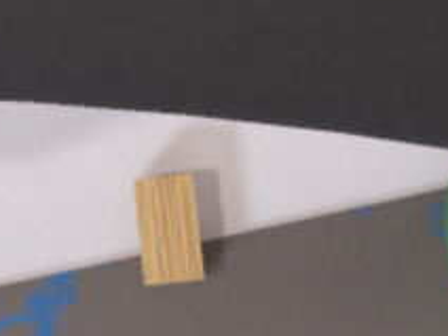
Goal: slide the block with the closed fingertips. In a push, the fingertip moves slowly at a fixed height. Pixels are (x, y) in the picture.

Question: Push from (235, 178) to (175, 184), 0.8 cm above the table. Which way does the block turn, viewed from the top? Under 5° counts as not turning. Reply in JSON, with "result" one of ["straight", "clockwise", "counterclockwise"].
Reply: {"result": "counterclockwise"}
